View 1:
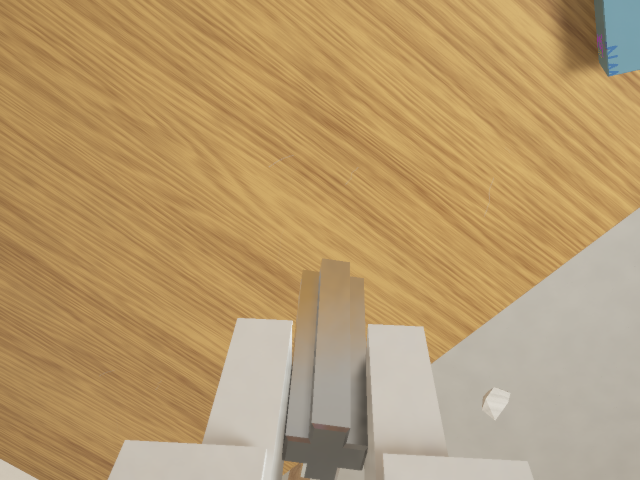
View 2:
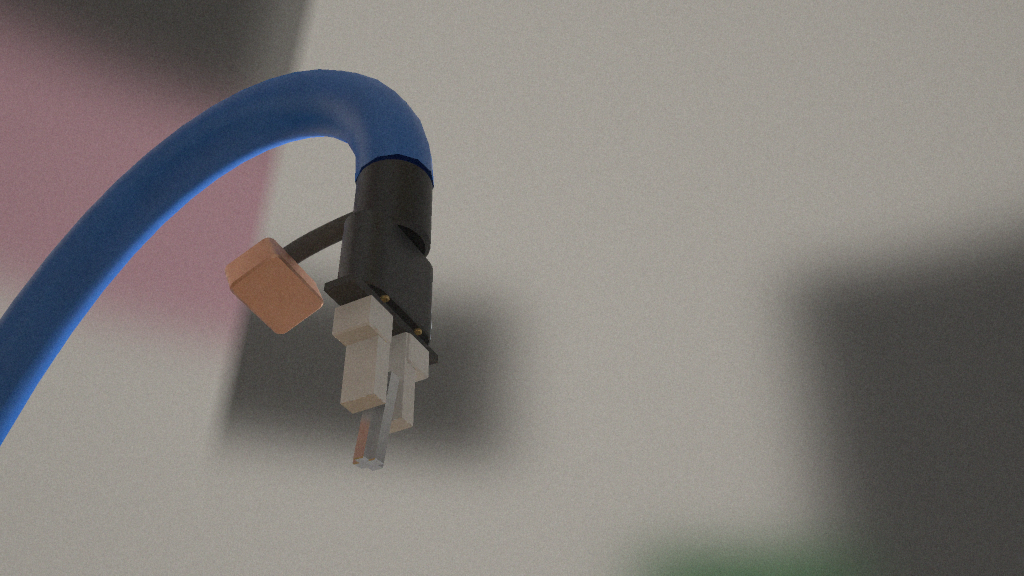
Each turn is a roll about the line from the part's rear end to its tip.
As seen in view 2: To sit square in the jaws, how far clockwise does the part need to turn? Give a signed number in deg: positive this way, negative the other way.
7
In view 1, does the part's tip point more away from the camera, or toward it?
away
